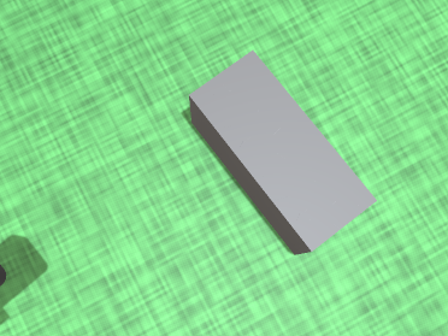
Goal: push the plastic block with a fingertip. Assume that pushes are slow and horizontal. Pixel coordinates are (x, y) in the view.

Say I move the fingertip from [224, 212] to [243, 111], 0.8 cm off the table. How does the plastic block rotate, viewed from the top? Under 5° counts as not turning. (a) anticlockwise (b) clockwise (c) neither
b
